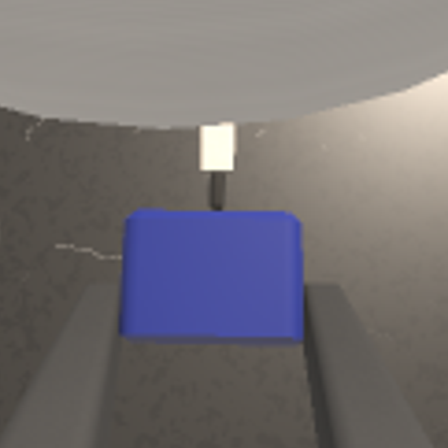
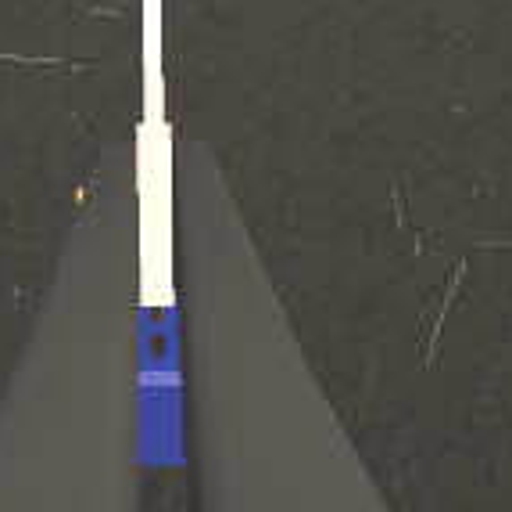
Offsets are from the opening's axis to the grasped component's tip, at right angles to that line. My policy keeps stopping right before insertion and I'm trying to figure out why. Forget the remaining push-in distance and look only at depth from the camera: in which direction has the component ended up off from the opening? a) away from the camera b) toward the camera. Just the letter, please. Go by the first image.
a
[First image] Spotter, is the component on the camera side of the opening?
No
